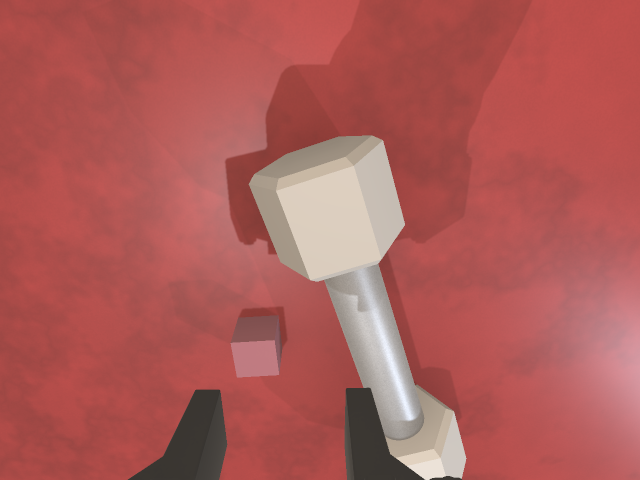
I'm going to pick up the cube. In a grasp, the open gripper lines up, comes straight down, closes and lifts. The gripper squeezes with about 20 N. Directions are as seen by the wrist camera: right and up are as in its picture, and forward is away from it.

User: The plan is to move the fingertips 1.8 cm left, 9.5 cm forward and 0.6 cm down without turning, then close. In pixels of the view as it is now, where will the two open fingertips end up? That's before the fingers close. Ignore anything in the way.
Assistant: (232, 352) and (300, 351)

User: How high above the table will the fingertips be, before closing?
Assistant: 0.3 cm

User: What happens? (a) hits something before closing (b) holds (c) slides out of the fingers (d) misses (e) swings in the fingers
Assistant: b
